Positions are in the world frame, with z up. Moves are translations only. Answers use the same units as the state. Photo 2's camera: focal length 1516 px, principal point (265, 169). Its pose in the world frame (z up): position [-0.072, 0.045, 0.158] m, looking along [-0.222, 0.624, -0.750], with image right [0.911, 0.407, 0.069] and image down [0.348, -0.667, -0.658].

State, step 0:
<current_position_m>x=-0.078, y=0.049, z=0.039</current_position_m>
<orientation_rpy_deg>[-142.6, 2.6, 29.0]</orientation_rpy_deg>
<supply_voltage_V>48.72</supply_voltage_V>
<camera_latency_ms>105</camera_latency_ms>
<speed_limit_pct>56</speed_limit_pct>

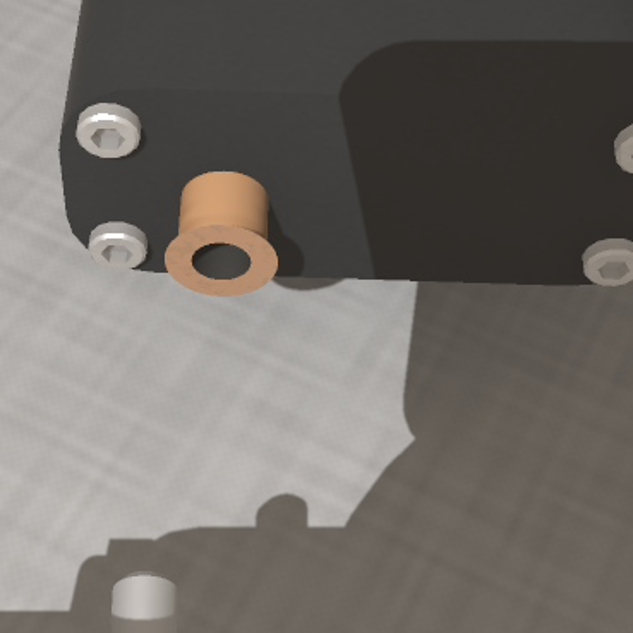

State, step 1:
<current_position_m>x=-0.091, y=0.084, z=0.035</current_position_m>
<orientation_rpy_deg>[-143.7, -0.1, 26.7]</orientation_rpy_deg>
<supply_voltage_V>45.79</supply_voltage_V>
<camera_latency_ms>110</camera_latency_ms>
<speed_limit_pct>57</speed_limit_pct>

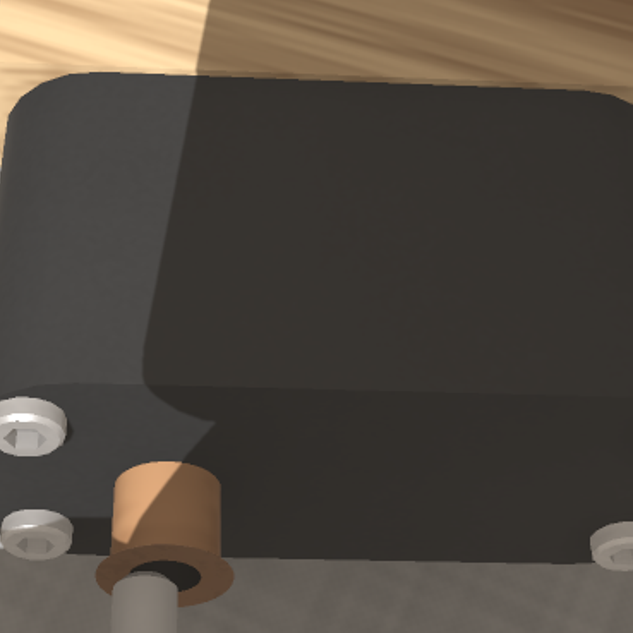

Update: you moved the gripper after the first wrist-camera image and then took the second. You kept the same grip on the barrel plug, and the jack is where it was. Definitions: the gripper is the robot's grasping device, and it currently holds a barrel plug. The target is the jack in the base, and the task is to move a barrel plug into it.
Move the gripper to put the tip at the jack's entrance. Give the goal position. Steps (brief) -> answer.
Now at x=-0.091, y=0.084, z=0.035
Move by x=0.001, y=0.001, z=0.001
x: -0.091 + 0.001 = -0.090
y: 0.084 + 0.001 = 0.085
z: 0.035 + 0.001 = 0.036
Answer: x=-0.090, y=0.085, z=0.036

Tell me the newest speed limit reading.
57%
